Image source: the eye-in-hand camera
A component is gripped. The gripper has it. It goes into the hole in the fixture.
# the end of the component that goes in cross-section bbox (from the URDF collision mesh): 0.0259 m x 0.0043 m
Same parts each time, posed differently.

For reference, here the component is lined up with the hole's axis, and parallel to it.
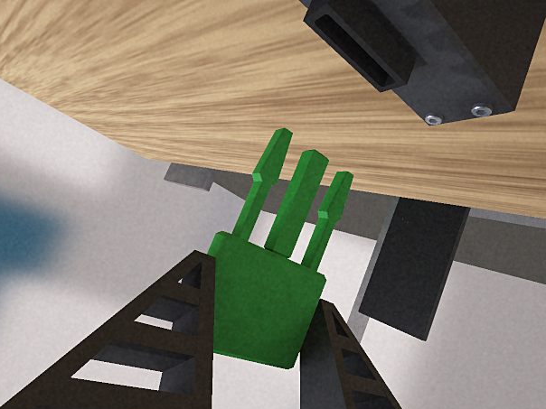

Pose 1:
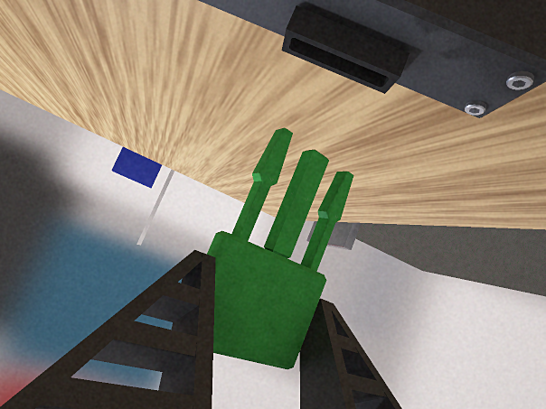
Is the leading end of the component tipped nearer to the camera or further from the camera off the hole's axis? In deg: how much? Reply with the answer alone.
0°
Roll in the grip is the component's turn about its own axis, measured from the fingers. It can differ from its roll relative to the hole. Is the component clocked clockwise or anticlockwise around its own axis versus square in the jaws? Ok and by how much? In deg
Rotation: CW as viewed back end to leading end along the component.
0°
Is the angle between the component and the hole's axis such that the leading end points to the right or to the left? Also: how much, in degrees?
0°
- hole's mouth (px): x=338, y=63
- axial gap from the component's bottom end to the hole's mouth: 25 mm

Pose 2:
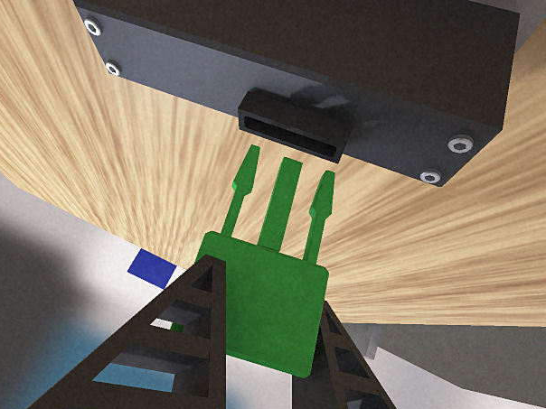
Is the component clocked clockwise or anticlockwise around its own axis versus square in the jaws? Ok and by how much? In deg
anticlockwise, 26°
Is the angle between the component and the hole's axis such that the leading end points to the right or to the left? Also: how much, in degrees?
left, 8°
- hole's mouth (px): x=288, y=136
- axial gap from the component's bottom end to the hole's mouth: 7 mm

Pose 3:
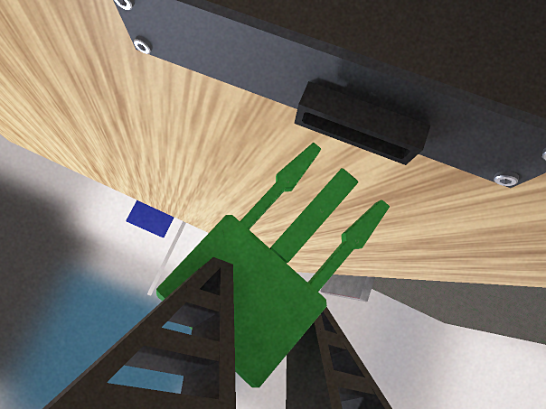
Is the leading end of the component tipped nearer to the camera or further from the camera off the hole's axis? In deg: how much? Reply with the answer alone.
0°
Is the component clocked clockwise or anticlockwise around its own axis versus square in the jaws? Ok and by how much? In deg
anticlockwise, 33°
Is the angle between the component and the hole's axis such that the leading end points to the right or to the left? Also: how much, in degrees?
right, 20°
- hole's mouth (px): x=354, y=135
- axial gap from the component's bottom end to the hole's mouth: 10 mm

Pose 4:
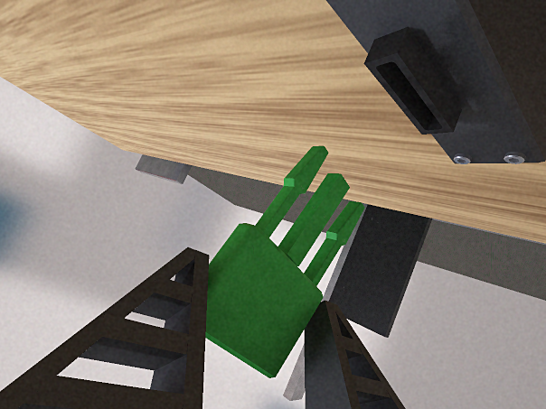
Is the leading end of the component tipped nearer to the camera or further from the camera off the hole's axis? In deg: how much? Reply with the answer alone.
further, 11°
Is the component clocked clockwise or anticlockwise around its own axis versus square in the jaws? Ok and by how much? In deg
clockwise, 7°
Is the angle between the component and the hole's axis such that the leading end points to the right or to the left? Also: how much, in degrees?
right, 9°
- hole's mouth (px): x=411, y=99
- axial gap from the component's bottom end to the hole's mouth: 24 mm

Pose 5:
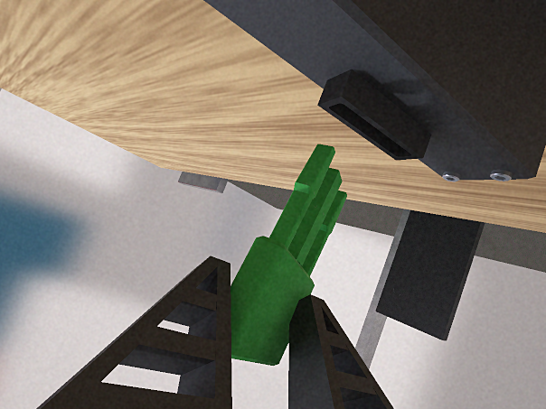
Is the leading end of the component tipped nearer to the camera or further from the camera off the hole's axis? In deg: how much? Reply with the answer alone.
further, 10°
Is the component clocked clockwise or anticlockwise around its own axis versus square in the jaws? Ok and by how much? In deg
clockwise, 31°
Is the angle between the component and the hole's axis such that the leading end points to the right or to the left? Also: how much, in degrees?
right, 4°
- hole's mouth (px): x=372, y=132
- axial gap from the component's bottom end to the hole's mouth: 12 mm

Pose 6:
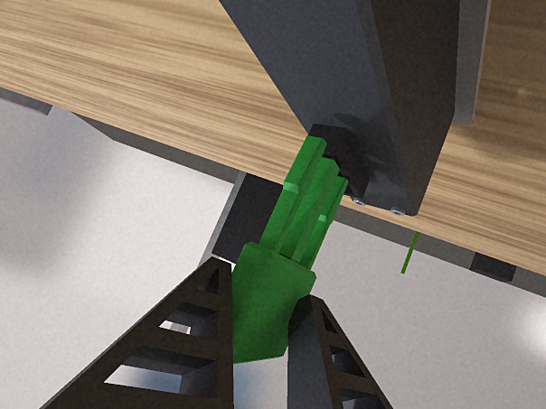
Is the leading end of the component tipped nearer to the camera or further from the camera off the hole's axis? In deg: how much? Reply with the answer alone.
0°
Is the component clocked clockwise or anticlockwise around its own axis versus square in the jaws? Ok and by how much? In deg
clockwise, 29°
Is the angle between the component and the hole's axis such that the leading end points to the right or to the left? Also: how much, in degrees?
right, 1°
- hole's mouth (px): x=335, y=176
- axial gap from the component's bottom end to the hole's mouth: 1 mm
